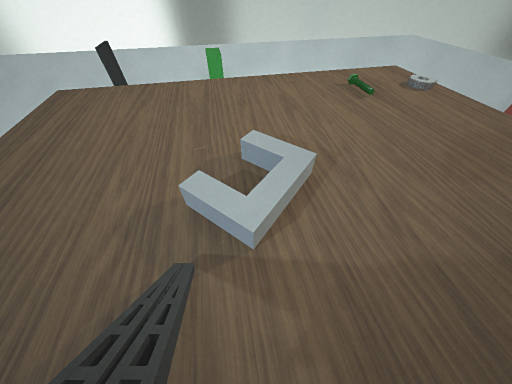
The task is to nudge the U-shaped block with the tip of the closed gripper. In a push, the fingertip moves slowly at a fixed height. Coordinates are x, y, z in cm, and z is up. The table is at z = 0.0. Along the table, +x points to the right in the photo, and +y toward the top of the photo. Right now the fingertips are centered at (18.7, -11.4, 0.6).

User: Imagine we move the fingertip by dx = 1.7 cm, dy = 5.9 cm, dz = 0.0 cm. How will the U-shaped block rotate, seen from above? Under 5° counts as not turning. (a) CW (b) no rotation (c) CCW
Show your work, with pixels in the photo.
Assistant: The push goes from (184, 266) to (228, 185).
In the photo, it goes mostly up.
The center of mass is at (259, 181).
The push's line passes left of the center of mass.
Pushing up, left of the center of mass, turns it clockwise.
Answer: a
